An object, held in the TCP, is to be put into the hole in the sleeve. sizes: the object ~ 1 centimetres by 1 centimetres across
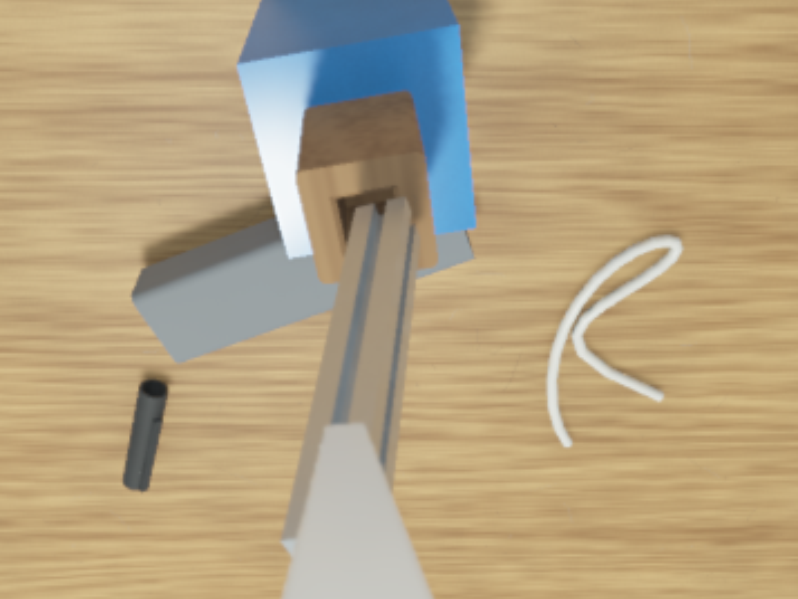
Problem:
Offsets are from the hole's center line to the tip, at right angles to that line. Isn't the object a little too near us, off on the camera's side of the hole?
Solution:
Yes
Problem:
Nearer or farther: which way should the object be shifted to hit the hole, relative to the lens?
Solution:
Farther
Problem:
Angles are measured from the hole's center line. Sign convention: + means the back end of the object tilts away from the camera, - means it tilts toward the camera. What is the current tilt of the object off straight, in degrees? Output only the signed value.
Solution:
+6
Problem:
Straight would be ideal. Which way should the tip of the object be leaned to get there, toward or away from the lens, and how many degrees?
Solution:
Away from the lens, 6°
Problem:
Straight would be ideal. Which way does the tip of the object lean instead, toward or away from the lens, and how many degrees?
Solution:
Toward the lens, 6°
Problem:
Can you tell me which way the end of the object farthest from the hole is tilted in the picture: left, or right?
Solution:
Left
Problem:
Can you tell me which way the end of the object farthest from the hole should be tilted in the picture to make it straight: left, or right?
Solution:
Right
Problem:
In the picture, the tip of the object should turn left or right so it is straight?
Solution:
left
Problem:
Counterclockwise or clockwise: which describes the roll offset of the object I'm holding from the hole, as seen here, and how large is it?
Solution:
Counterclockwise, 9°.
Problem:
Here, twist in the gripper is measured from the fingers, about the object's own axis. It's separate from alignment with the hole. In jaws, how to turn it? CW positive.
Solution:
+17°
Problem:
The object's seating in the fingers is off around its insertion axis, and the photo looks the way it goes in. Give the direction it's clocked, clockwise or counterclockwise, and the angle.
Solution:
counterclockwise, 17°
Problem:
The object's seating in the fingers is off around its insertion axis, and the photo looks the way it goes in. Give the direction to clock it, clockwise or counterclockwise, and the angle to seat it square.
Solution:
clockwise, 17°
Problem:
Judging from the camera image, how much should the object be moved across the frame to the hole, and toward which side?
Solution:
4 mm toward the left
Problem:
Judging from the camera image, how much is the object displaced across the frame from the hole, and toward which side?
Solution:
4 mm toward the right
